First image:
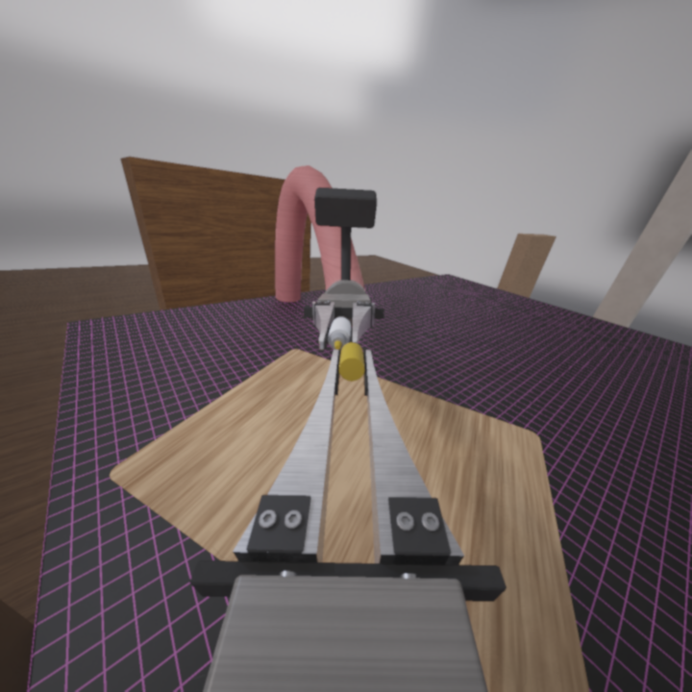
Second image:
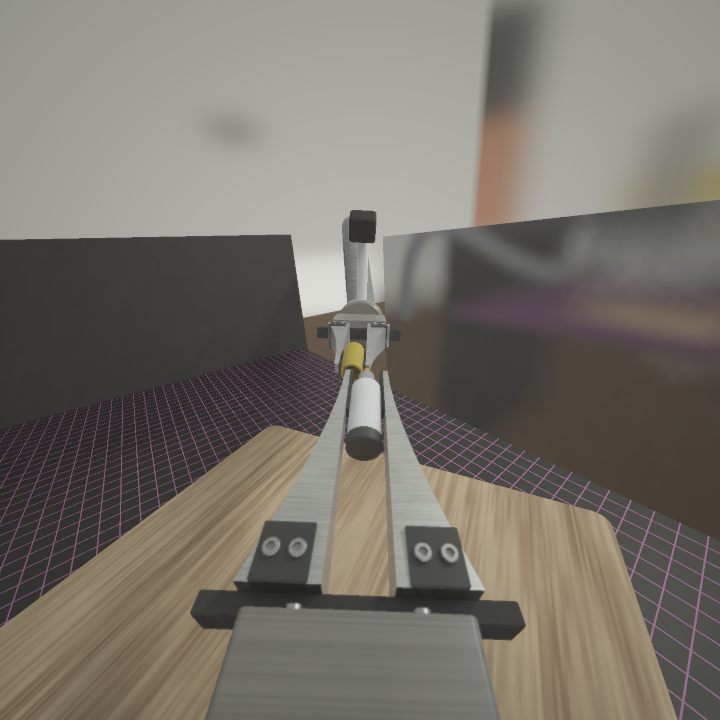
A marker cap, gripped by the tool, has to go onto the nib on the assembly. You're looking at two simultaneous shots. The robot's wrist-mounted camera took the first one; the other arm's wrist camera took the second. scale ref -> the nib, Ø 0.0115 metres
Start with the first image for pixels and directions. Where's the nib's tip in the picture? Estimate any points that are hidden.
(337, 347)
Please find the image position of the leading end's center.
(352, 352)
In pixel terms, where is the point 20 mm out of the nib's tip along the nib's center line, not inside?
(335, 357)
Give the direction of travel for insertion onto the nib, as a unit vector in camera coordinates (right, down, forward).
[0.01, -0.33, 0.94]
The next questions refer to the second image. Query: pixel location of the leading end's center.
(351, 373)
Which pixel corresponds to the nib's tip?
(366, 369)
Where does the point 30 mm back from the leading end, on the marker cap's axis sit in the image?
(354, 351)
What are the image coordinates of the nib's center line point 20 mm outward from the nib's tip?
(367, 354)
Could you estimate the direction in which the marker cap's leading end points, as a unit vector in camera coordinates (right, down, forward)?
[-0.02, 0.55, -0.83]
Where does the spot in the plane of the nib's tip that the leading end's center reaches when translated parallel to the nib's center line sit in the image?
(351, 373)
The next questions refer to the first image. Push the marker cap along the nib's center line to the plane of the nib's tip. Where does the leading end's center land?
(352, 352)
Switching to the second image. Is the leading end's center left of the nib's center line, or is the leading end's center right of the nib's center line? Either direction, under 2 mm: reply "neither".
Left
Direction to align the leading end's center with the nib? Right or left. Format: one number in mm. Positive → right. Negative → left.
10.1
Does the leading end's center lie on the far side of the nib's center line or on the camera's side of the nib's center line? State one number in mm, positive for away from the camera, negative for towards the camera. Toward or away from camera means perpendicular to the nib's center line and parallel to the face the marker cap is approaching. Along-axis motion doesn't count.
4.0
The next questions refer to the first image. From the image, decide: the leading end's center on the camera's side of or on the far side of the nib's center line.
Far side
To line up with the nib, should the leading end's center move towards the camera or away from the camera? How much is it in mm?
Towards, 2.6 mm
